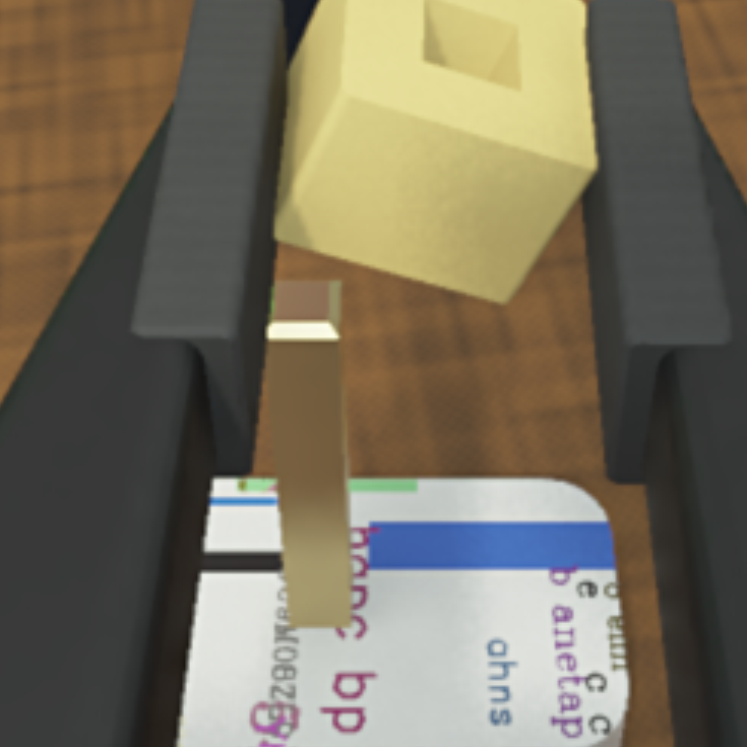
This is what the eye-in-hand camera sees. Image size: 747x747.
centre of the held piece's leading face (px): (394, 182)
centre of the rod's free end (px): (301, 302)
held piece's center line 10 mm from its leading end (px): (437, 104)
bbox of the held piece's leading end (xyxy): [267, 66, 511, 308]
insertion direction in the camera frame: [0.00, 0.76, 0.65]
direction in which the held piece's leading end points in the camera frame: [-0.36, 0.70, 0.61]
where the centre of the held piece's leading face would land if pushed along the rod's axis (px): (396, 307)
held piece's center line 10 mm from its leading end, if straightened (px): (394, 97)
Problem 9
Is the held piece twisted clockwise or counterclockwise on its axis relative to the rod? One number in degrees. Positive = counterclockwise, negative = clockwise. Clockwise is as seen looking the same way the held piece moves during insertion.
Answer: -1.1
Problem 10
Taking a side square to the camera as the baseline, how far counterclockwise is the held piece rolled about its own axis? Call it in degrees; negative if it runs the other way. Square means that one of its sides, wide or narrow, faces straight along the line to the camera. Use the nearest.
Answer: 18.5
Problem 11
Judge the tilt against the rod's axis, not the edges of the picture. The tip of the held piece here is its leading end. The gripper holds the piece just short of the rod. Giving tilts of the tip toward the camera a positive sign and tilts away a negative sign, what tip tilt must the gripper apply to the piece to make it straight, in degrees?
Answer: +1.7°
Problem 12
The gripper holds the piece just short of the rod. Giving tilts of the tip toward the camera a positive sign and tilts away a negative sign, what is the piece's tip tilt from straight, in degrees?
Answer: -1.7°
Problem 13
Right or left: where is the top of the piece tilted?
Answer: right
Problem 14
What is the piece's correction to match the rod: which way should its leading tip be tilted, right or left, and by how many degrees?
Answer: Right, 21.5 degrees
